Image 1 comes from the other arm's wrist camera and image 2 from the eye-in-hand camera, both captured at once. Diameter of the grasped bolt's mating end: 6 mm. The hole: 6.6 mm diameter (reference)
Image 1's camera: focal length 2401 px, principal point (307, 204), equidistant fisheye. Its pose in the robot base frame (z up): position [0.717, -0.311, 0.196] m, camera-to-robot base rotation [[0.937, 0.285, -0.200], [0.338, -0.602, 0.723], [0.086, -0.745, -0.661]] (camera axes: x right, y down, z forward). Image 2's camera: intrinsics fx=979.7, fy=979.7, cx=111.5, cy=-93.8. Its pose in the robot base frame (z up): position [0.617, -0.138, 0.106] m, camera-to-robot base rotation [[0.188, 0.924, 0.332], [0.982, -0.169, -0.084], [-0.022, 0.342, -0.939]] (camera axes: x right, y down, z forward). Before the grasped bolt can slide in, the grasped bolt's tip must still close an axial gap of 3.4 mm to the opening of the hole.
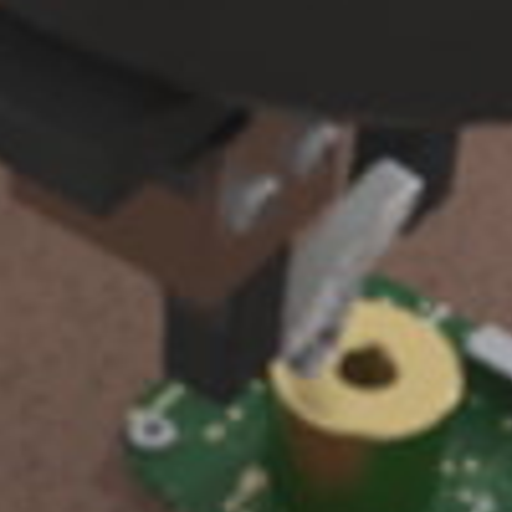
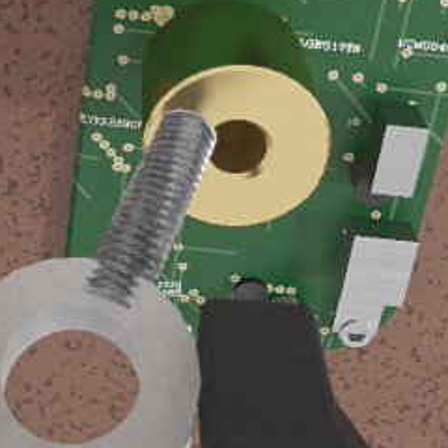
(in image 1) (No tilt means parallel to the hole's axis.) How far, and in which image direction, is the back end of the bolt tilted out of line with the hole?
5° to the right
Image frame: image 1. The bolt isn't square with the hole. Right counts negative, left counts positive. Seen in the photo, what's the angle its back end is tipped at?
-5°
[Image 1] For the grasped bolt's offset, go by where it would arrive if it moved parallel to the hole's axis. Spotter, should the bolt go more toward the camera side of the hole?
No
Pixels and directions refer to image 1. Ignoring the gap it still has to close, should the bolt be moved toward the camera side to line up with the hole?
No
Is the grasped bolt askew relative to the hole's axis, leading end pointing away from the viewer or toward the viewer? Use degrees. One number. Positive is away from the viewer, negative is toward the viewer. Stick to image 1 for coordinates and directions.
27
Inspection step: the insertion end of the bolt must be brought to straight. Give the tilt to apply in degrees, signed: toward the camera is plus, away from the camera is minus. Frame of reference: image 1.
27°
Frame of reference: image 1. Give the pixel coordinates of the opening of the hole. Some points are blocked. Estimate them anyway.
(366, 365)
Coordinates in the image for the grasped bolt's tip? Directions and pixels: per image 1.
(304, 352)
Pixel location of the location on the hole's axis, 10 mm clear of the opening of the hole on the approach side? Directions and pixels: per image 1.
(376, 296)
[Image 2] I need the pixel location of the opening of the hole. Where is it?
(236, 150)
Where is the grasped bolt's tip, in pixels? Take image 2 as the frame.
(189, 128)
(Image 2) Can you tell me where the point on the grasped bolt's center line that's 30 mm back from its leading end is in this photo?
(61, 404)
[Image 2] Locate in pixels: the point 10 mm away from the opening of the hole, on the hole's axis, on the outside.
(247, 210)
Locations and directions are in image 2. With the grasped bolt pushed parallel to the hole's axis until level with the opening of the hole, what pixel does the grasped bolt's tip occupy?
(188, 110)
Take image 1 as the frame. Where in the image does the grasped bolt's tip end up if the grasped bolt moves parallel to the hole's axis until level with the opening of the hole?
(301, 375)
